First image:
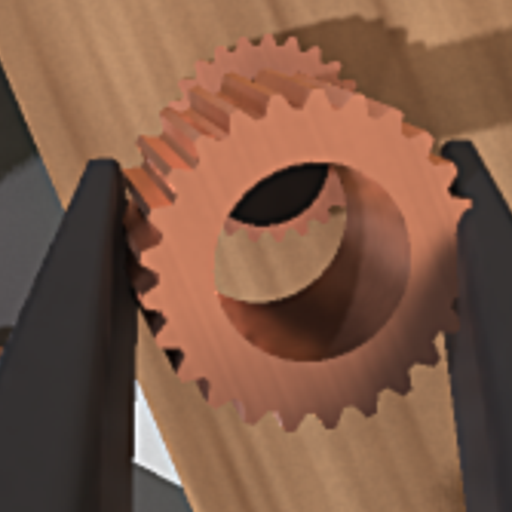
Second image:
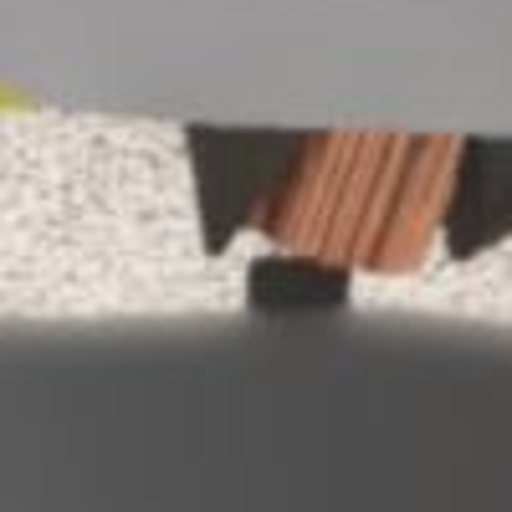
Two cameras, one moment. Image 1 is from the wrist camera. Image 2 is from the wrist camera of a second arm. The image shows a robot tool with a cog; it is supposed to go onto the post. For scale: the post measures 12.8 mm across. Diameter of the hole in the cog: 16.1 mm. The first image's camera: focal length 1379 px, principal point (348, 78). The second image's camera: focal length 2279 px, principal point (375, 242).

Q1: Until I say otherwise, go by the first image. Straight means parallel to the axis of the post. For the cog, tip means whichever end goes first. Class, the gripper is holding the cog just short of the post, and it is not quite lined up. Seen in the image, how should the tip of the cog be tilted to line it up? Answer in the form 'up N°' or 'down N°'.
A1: down 5°
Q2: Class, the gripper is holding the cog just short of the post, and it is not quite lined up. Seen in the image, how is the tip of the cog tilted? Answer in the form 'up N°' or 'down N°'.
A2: up 5°
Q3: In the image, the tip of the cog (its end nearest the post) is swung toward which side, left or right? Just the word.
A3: left
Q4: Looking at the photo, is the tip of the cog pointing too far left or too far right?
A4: It's pointing too far left.
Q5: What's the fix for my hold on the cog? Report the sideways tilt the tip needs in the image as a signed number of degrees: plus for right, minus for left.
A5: 13°
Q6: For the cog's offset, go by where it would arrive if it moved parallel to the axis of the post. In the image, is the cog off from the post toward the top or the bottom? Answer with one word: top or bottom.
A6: bottom
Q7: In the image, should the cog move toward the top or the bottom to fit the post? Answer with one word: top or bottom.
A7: top
